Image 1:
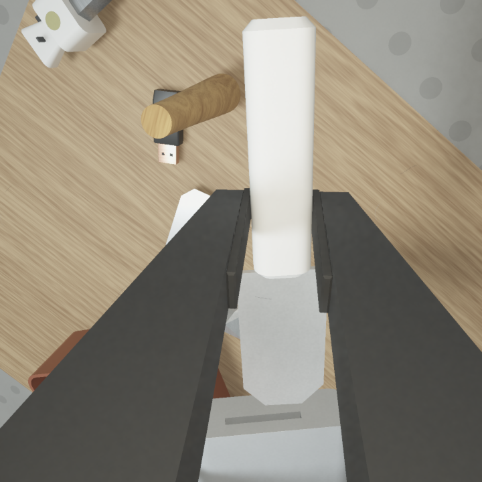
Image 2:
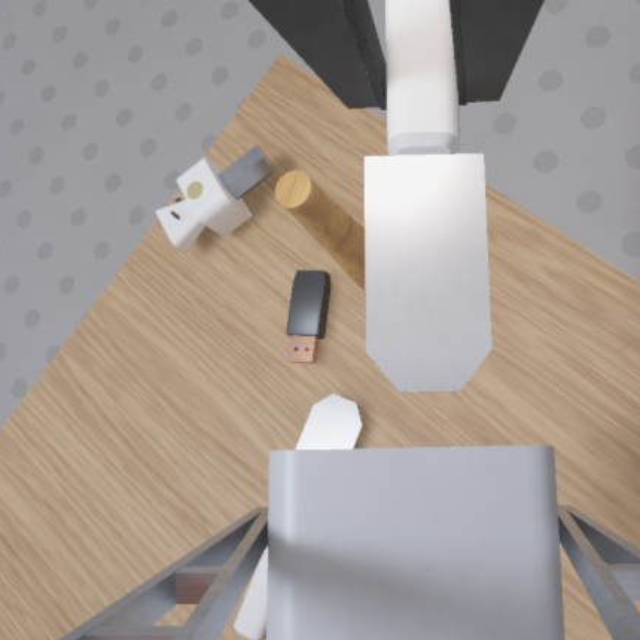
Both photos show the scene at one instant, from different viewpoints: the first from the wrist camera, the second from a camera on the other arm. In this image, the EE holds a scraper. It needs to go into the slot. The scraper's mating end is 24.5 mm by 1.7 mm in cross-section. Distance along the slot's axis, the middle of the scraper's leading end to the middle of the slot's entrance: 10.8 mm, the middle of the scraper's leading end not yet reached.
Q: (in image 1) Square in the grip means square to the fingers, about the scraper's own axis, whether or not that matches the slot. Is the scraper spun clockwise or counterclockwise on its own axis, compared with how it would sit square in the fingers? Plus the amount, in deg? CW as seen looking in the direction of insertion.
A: 7° counterclockwise
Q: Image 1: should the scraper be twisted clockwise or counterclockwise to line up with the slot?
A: counterclockwise
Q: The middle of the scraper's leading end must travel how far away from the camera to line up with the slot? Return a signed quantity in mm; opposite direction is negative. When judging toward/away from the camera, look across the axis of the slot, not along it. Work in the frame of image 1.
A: +3.7
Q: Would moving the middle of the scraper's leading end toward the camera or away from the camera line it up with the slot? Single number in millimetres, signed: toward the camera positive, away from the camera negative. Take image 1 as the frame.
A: -3.7
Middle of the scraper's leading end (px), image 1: [283, 403]
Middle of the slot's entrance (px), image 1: [263, 418]
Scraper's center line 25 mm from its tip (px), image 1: [282, 340]
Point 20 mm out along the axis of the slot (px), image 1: [261, 373]
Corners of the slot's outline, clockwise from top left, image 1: [224, 418], [300, 411], [301, 417], [225, 424]
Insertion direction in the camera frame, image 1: [0.05, 0.89, 0.44]
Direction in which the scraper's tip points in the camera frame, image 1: [0.05, 0.89, 0.44]
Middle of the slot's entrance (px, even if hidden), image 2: [398, 449]
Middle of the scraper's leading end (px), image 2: [430, 391]
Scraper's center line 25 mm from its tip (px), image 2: [426, 268]
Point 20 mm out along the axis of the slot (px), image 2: [396, 350]
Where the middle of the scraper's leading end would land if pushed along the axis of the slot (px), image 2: [431, 447]
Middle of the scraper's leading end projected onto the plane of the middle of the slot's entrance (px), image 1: [283, 427]
